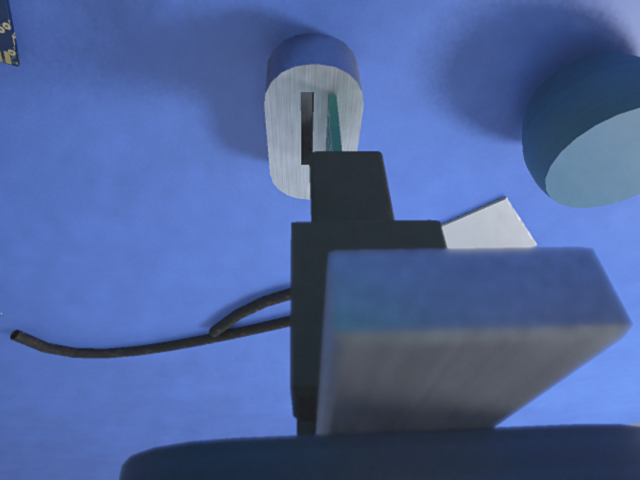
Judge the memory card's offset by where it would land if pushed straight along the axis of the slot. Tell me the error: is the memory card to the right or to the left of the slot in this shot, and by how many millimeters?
To the right, 6 millimeters

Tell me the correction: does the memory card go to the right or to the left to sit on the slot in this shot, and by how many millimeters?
To the left, 6 millimeters

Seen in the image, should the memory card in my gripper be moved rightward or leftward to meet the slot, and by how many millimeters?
Leftward, 6 mm
